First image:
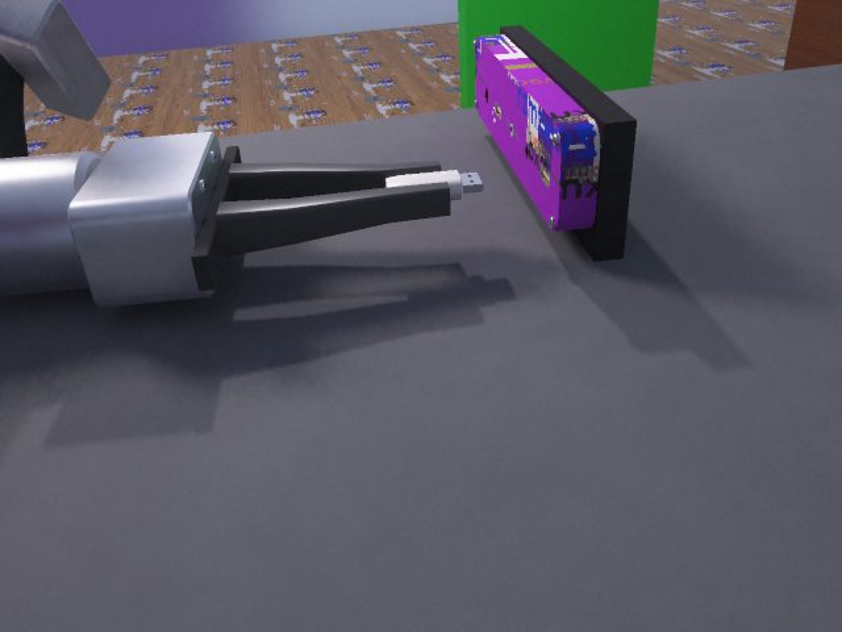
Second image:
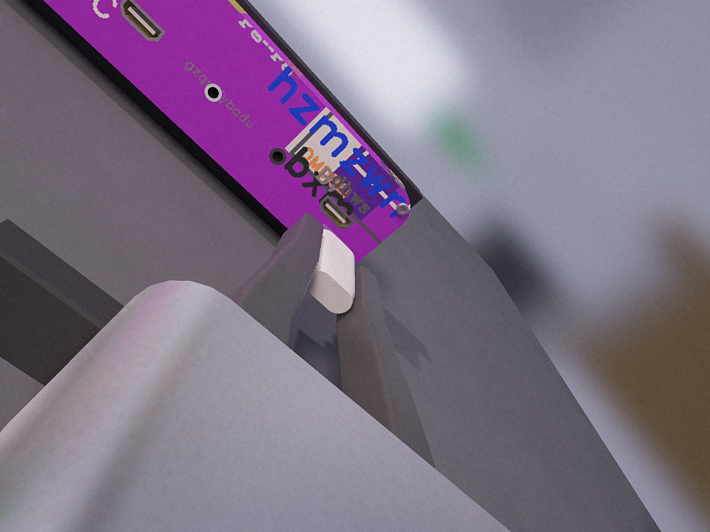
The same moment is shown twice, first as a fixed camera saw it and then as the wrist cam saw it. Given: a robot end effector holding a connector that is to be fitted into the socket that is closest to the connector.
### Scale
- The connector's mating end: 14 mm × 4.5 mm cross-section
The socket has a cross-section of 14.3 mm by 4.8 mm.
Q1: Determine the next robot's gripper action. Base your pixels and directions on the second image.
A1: It's lined up and straight, so guide it straight in.
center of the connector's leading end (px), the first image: (480, 182)
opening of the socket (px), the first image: (544, 176)
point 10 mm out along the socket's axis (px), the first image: (522, 178)
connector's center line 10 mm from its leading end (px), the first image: (457, 184)
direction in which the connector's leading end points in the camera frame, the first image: [0.99, -0.10, 0.07]
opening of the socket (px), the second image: (335, 214)
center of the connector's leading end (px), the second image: (333, 239)
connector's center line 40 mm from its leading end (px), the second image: (328, 291)
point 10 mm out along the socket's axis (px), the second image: (334, 222)
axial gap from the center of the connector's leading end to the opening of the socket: 29 mm
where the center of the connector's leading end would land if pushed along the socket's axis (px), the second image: (335, 213)
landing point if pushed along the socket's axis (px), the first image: (544, 176)
